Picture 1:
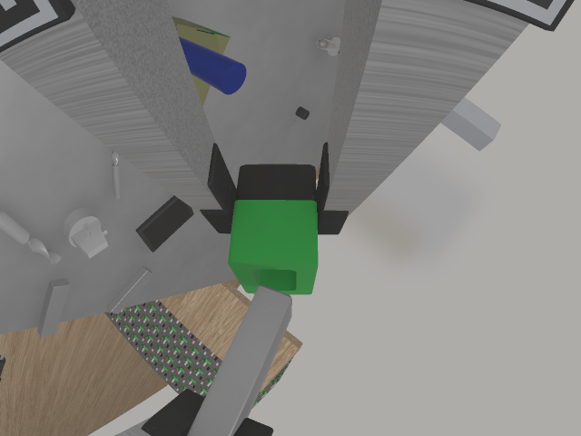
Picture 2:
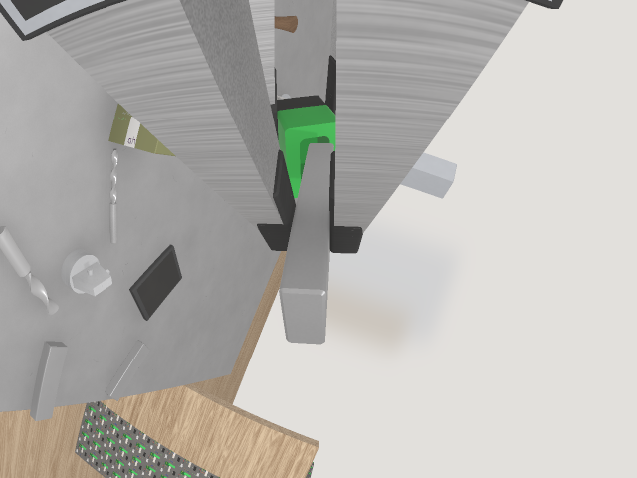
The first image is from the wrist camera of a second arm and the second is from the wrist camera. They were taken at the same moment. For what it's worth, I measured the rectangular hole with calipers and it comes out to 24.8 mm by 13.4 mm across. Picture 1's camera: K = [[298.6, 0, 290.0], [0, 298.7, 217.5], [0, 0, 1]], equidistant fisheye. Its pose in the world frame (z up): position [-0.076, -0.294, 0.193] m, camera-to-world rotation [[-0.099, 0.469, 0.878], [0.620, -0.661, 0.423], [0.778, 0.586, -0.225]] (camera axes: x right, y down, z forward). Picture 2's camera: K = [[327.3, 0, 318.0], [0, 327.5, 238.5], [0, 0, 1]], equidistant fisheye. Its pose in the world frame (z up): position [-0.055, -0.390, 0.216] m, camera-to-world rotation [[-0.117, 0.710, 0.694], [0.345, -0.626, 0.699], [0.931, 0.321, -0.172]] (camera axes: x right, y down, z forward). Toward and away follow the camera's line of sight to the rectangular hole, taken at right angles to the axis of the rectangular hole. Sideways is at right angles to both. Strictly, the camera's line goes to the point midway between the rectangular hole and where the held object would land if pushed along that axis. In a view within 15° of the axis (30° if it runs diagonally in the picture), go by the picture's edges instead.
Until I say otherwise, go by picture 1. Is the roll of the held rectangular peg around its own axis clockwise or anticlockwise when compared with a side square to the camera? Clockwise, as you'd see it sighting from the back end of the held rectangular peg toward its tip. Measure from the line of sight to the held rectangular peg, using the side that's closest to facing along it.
Anticlockwise
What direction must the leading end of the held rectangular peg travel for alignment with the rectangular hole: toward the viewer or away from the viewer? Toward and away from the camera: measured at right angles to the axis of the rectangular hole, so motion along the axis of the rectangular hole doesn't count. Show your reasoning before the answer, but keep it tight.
Picture 1: tip at (277, 301), rectangular hole at (276, 281)
Picture 2: tip at (321, 166), rectangular hole at (314, 162)
Let g be the gap along the axis, d the offset away from picture 1's camera, and s the offset to the right in picture 1
s ≈ 0.7 mm
In picture 1 it looks 6.3 mm out along the axis: 0.96 g + 0.28 d = 6.3
In picture 2 it looks 2.8 mm out along the axis: 0.59 g + 0.71 d + 0.37 s = 2.8
Solving: g = 7.3 mm, d = -2.5 mm
Answer: Away
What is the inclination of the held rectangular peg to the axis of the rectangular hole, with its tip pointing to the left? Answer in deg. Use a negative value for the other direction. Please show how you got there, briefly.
Tip at (277, 301)
30 mm back along its center line: (237, 388)
If it were straight, that would be at (274, 396)
The difference has a component of 36.7 px to the left
At about 3.44 px/mm, that's 36.7 / 3.44 = 10.7 mm
Its back end leans asin(10.7 / 30) = 21° that way, so its tip points to the right
Answer: -21
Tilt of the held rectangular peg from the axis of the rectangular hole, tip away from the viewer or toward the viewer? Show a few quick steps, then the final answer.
If it were straight, the held rectangular peg would be seen about 78° from end-on
It's seen about 74° from end-on
Its back end leans 78 - 74 = 4° toward the viewer, so its tip points away from the viewer
Answer: Away
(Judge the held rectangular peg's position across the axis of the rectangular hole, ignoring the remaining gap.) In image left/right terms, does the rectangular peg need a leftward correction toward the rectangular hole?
Yes
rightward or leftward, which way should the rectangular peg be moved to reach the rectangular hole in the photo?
leftward
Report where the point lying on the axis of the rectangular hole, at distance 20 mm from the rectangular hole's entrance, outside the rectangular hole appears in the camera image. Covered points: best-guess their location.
(273, 342)
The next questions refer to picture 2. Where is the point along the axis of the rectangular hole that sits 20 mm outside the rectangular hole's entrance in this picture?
(329, 188)
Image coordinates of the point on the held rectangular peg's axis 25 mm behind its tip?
(317, 198)
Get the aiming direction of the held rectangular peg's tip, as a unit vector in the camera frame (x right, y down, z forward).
[0.06, -0.64, 0.76]
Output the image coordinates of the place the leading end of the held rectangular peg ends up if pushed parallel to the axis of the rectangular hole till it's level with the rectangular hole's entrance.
(316, 157)
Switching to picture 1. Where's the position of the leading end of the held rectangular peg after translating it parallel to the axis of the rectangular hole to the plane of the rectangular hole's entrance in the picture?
(278, 279)
